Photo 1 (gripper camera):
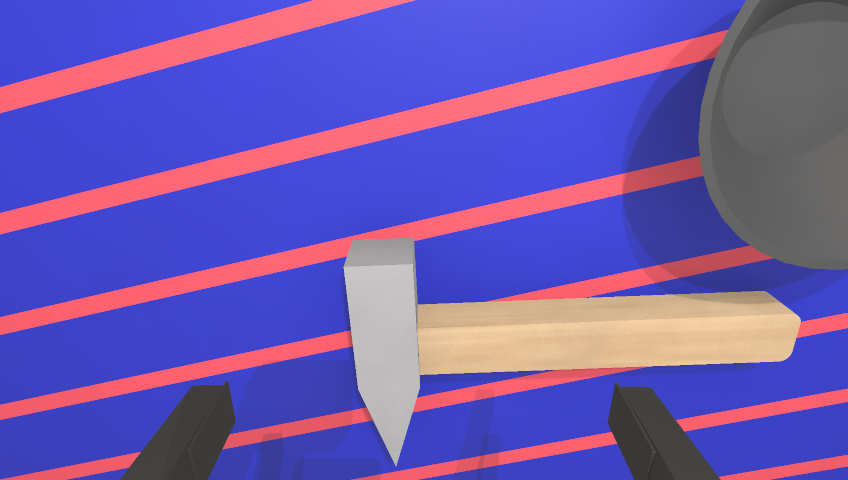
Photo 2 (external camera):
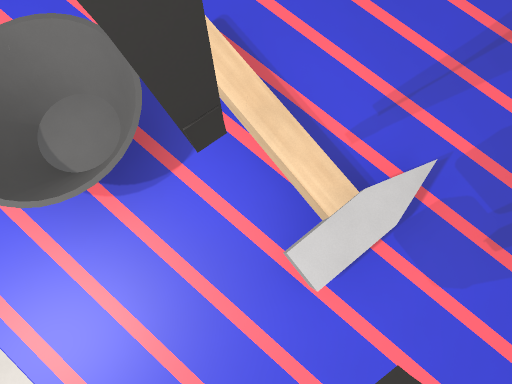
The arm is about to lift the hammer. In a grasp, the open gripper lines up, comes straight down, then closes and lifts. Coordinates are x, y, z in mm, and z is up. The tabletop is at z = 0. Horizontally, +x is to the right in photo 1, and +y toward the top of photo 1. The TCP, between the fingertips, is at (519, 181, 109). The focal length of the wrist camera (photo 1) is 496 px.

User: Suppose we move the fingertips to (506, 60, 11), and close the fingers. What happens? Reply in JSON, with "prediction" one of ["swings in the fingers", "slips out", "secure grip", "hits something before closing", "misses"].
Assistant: {"prediction": "misses"}
